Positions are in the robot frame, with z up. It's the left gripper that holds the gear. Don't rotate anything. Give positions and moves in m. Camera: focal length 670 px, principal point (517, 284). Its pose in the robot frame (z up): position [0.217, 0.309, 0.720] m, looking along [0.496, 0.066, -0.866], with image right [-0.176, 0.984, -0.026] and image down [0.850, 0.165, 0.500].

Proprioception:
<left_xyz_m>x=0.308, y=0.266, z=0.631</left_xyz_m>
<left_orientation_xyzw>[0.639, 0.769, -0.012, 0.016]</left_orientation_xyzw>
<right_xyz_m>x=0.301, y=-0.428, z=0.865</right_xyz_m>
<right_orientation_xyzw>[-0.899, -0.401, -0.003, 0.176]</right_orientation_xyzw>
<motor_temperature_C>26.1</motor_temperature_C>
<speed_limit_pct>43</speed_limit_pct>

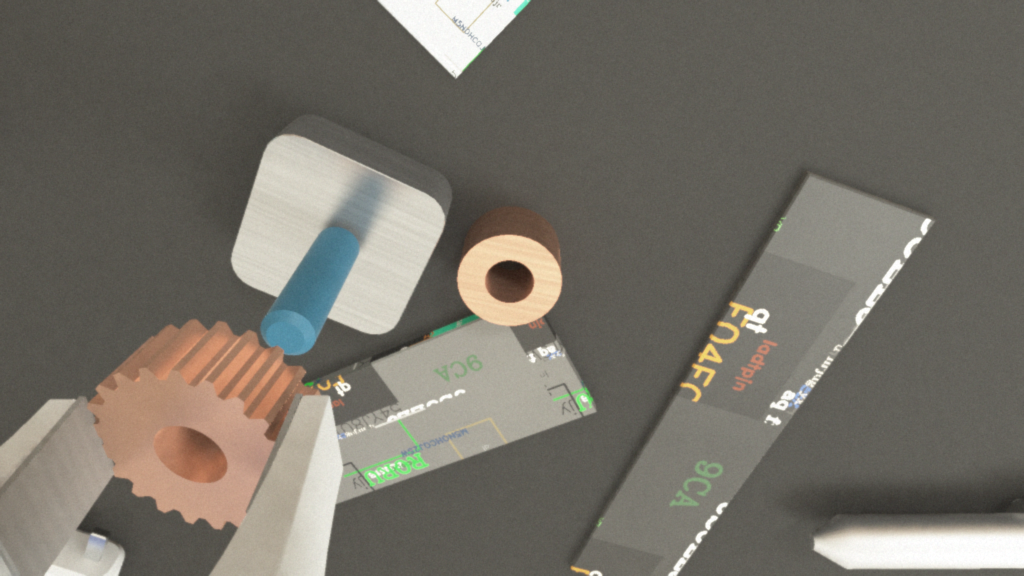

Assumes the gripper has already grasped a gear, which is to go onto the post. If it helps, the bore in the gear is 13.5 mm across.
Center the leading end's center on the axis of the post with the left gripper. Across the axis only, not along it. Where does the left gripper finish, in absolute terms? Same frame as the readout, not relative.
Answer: x=0.313, y=0.267, z=0.631

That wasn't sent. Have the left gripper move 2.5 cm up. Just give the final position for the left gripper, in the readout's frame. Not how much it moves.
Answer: x=0.308, y=0.266, z=0.656

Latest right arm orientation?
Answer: [-0.899, -0.401, -0.003, 0.176]
